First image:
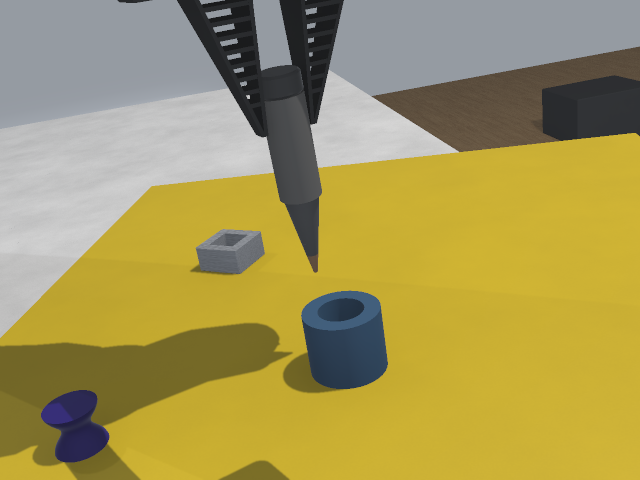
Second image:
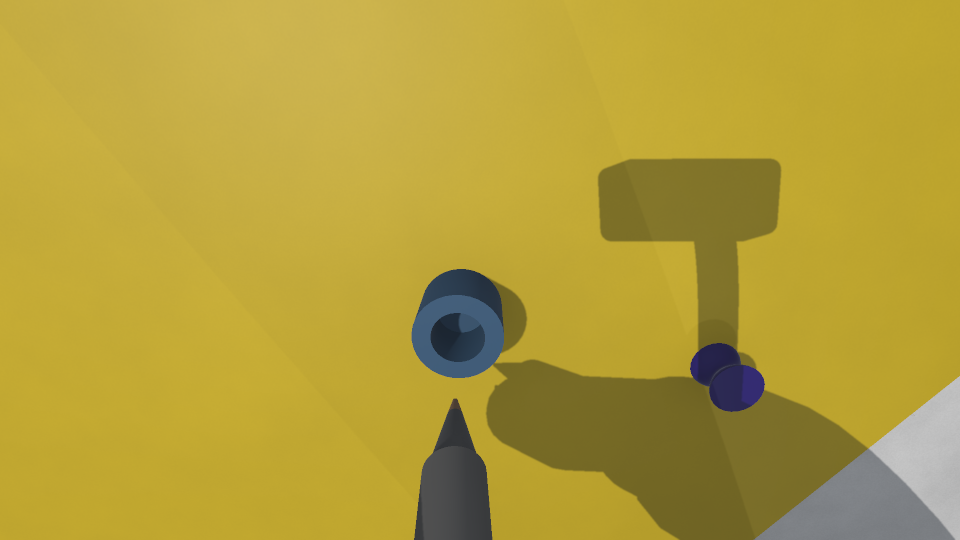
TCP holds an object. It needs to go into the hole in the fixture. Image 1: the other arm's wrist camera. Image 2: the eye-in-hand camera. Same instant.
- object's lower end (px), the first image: (315, 271)
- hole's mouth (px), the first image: (340, 309)
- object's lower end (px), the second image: (455, 400)
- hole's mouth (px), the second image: (457, 338)
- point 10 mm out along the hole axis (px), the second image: (455, 351)
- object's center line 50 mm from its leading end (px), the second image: (453, 511)
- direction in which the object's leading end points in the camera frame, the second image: [-0.05, -0.27, 0.96]
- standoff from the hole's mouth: 11.2 mm
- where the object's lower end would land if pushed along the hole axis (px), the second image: (457, 382)
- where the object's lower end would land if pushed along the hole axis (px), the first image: (319, 294)
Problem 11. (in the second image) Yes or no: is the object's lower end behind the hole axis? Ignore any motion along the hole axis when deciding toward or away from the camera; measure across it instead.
yes
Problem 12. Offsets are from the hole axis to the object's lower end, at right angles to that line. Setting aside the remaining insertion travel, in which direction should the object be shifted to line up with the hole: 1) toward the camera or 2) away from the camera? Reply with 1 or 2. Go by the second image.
1
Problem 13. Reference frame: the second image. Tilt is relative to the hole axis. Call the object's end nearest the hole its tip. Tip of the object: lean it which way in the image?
Right
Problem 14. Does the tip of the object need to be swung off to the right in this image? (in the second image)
Yes.
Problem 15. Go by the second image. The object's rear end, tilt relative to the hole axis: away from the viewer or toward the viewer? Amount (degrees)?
toward, 4°
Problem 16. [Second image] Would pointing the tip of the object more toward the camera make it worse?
No
